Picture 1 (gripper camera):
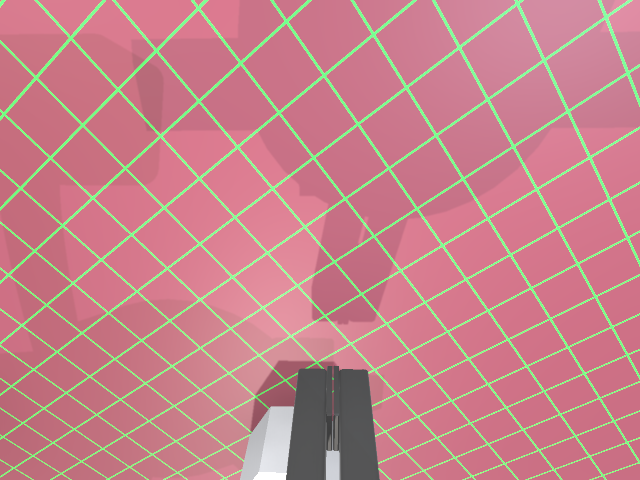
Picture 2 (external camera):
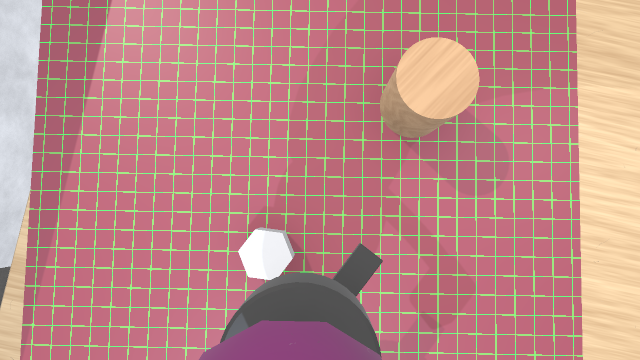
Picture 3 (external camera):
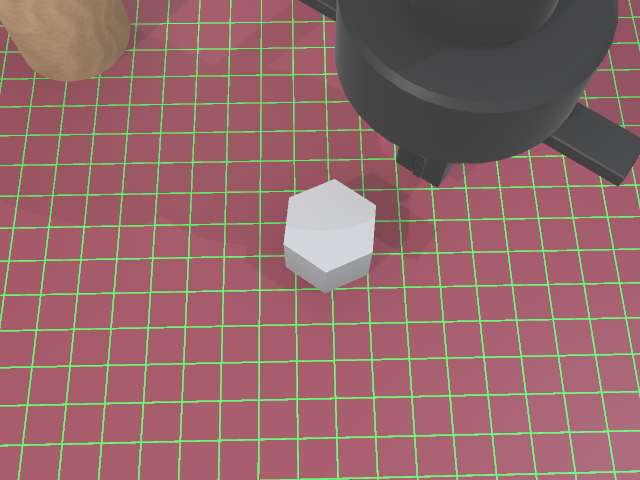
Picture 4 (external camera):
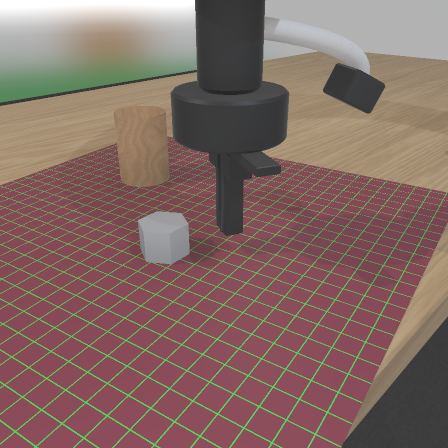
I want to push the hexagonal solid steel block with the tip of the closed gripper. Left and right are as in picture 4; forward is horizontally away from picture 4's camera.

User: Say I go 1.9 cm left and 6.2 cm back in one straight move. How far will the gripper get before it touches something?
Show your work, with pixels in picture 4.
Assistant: Path of the gripper's tip: (229, 229) to (201, 275)
Height above the table: 1.7 cm to 1.7 cm
Nothing is in the way.
Answer: All the way
